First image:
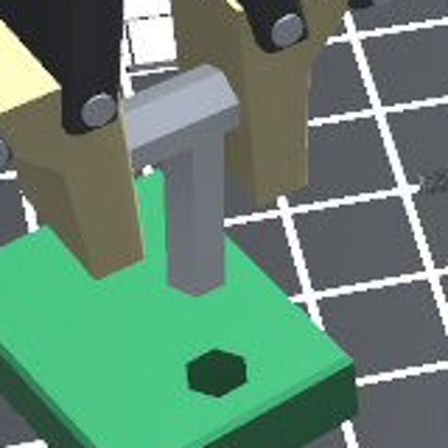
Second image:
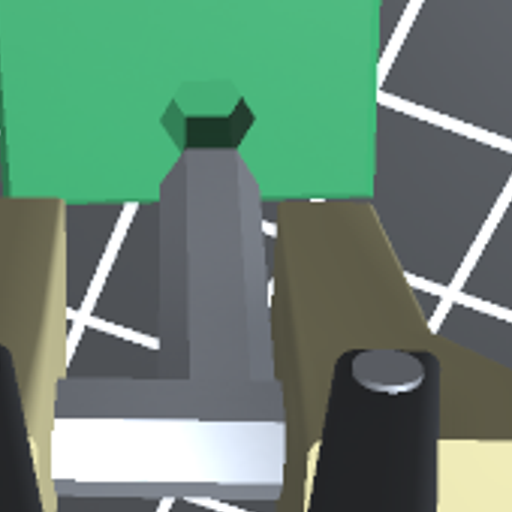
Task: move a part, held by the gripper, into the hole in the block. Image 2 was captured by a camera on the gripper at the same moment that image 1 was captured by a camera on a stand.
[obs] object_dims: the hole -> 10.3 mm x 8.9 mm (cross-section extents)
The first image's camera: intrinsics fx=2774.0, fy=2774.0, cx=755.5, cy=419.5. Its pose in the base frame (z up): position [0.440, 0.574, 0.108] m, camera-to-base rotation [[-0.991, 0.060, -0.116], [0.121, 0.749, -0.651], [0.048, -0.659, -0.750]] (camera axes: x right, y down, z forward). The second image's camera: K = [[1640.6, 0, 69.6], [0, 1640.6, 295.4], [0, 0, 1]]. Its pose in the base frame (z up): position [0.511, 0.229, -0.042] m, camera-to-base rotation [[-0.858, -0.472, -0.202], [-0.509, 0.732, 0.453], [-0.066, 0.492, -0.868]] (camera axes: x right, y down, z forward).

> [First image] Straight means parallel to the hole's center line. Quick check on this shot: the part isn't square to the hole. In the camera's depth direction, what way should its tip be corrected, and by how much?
Toward the camera, 7°
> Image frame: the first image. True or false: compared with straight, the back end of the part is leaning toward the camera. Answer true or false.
true
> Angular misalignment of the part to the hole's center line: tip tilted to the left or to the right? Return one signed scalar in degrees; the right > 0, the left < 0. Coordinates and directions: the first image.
-4
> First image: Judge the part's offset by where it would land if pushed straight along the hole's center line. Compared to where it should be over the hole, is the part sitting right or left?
left
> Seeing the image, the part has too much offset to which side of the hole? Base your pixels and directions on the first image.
The left
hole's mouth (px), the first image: (216, 373)
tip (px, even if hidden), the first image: (196, 274)
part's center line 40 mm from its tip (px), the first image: (191, 90)
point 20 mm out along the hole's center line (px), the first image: (202, 280)
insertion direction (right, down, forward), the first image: [-0.05, 0.66, 0.75]
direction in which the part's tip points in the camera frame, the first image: [-0.15, 0.57, 0.81]
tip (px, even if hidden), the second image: (209, 181)
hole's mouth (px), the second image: (207, 119)
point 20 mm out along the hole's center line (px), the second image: (208, 202)
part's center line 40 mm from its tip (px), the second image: (220, 472)
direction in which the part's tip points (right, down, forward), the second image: [0.05, -0.61, 0.79]
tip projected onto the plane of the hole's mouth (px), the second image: (207, 102)
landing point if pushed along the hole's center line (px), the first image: (209, 365)
